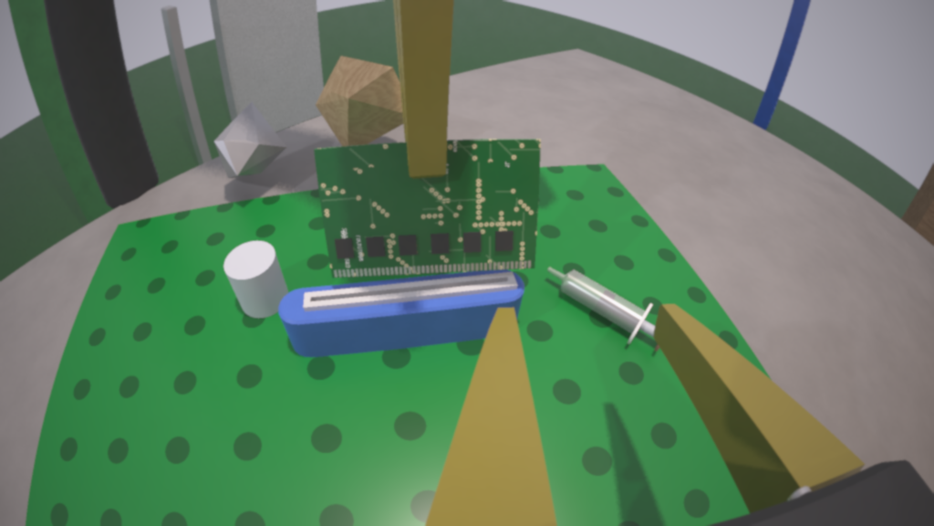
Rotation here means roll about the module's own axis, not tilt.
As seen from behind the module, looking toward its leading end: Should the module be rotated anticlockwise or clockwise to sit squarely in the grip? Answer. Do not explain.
Anticlockwise

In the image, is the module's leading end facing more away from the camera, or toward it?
Away

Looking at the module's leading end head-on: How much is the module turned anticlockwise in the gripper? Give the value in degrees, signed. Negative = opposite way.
7

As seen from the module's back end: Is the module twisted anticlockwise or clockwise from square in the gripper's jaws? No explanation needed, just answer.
Clockwise
